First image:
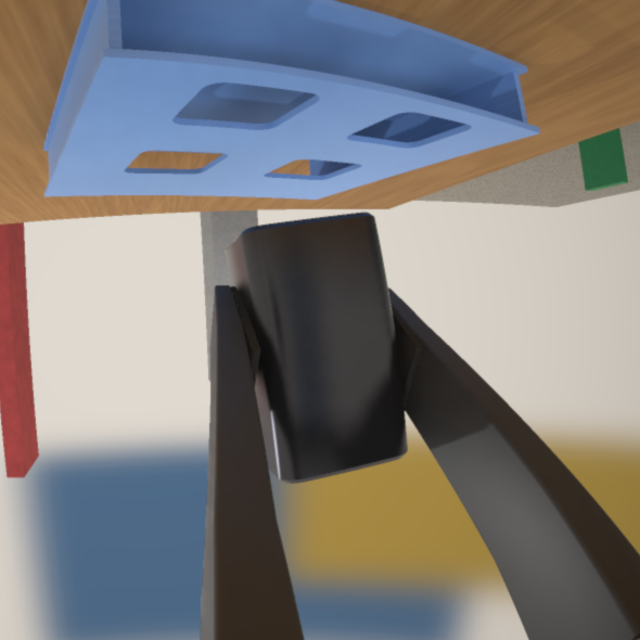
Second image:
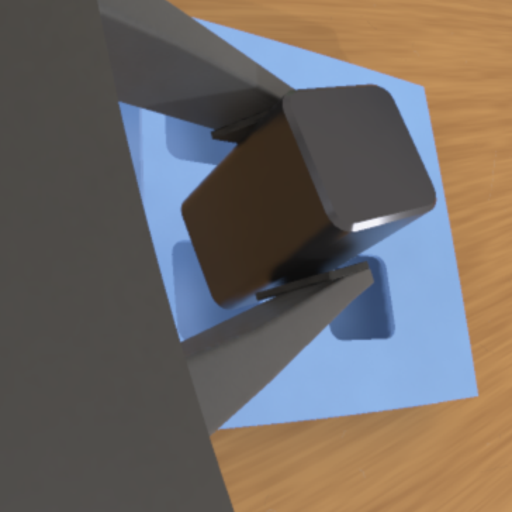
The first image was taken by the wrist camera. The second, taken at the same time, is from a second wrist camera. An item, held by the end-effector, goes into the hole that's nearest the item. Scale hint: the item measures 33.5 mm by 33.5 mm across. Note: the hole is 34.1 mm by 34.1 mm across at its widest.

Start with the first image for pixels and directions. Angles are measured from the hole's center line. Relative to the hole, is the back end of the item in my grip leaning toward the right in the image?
Yes
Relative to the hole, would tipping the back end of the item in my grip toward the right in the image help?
No
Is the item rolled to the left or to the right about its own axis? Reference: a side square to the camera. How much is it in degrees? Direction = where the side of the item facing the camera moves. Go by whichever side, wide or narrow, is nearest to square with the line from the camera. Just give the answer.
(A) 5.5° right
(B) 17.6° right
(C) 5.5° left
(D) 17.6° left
B
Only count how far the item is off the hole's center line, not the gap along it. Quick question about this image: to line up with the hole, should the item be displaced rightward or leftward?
It should be displaced leftward.
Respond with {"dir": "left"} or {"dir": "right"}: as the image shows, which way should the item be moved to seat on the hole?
{"dir": "left"}
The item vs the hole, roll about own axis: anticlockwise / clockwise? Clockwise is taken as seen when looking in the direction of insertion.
Anticlockwise
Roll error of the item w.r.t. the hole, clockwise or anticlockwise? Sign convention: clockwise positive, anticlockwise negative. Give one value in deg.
-14.7
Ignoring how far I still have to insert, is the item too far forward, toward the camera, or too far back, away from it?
It's too far forward.
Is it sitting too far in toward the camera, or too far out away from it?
Too far in toward the camera
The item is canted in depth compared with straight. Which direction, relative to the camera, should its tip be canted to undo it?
Toward the camera
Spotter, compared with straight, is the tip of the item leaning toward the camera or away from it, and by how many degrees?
Away from the camera, 2.2°
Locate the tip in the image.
[294, 230]
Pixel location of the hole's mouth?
[243, 109]
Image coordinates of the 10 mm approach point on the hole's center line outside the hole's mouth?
[247, 142]
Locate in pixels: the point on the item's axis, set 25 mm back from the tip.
[312, 329]
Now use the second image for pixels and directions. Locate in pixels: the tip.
[245, 244]
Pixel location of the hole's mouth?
[220, 291]
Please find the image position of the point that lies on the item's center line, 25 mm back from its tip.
[289, 209]
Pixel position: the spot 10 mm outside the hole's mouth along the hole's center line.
[236, 285]
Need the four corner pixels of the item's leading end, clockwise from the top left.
[179, 203], [269, 186], [308, 283], [218, 310]
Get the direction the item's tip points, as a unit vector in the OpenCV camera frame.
[-0.56, 0.40, 0.73]
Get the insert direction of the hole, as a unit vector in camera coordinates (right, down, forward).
[-0.64, 0.31, 0.70]
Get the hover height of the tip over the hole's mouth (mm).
36 mm
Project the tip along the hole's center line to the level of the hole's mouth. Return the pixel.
[184, 274]
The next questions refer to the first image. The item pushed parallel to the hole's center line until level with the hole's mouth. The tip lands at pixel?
[282, 95]
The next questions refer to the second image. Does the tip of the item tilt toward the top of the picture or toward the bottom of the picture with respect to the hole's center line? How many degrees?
Down, 6.7°
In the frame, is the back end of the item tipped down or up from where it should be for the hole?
up
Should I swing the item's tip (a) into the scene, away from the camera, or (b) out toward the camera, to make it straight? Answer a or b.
b
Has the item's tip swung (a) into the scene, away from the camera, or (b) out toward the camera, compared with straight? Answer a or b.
a
